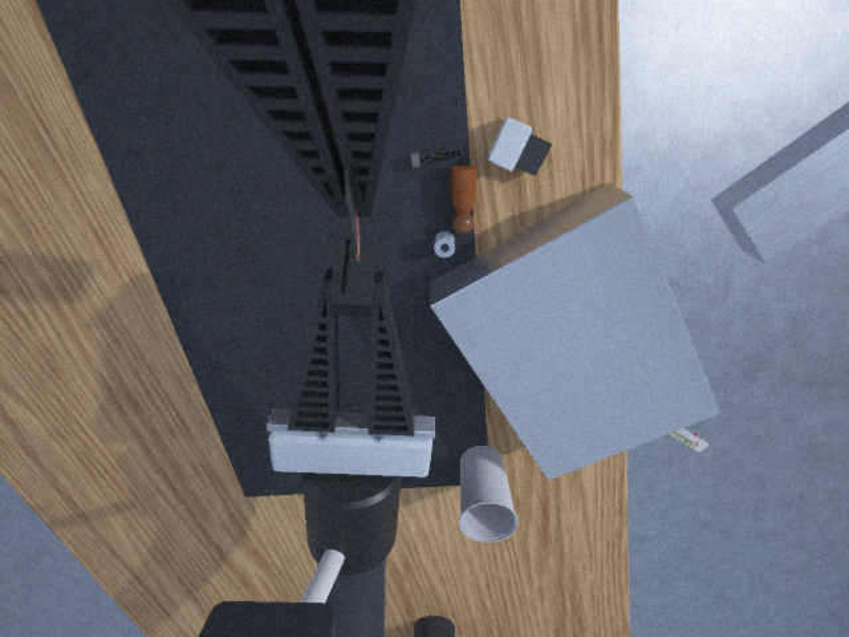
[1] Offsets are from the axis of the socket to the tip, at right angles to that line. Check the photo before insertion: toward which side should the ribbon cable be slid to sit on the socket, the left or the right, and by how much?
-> The left, 7.6 mm

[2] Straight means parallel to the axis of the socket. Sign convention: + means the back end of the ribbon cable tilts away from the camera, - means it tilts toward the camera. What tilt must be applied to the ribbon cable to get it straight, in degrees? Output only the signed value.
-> +10

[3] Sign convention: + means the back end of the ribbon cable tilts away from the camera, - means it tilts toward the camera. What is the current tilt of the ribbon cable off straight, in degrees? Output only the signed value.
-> -10

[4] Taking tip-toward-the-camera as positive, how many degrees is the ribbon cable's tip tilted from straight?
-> -10 degrees

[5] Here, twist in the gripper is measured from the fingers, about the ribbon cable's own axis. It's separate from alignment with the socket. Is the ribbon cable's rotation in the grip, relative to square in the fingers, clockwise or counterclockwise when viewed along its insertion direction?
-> Counterclockwise

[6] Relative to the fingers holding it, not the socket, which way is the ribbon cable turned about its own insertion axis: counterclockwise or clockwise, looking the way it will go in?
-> Counterclockwise

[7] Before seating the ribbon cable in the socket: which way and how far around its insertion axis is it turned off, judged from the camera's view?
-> counterclockwise 6°

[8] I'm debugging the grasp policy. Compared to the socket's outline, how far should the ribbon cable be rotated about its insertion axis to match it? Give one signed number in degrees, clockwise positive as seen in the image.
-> 6°
